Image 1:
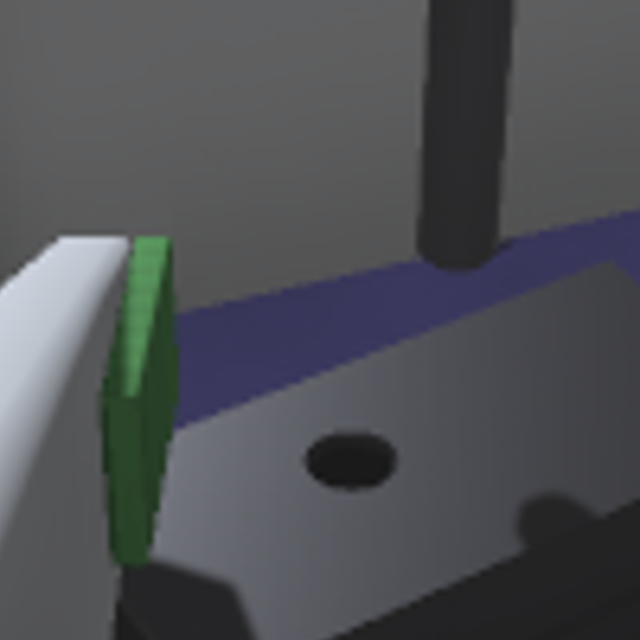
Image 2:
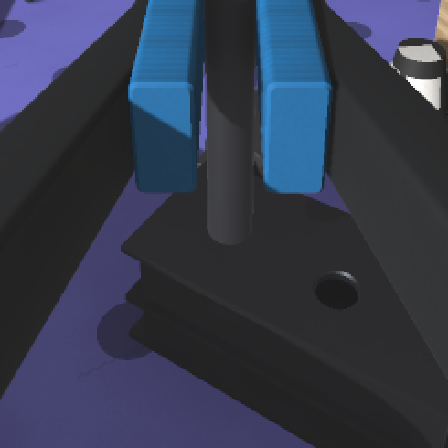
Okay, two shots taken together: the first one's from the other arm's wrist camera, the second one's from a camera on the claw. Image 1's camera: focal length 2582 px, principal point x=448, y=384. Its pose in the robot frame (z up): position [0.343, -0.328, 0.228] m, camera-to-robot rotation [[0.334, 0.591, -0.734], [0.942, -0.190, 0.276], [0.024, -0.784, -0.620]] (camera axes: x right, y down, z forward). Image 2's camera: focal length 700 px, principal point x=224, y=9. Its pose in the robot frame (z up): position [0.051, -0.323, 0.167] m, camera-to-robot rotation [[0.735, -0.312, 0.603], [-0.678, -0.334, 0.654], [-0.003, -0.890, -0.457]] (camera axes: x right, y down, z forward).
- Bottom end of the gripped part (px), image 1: x=456, y=253
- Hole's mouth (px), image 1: x=351, y=460
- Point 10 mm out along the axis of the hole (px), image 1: x=351, y=388
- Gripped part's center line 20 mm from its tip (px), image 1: x=465, y=101
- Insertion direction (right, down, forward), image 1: [-0.02, 0.78, 0.62]
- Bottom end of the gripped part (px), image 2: x=230, y=231
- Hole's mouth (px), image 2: x=336, y=289
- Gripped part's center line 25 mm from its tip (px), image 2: x=230, y=130
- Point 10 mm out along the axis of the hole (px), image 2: x=340, y=254
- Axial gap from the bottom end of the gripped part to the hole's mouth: 1.39 cm
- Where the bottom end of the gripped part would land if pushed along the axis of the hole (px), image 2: x=230, y=280
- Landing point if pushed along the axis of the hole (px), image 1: x=453, y=352
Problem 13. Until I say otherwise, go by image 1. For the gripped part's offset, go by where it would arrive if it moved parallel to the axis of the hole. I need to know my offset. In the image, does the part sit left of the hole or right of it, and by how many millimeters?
Right of it, 11.1 mm
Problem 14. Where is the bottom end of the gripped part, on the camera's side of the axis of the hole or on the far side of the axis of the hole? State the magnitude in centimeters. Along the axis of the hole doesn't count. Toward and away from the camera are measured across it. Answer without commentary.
1.96 cm to the far side
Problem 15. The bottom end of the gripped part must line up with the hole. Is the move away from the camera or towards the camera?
Towards
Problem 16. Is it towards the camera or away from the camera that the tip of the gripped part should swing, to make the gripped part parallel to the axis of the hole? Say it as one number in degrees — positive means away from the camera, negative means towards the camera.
-1
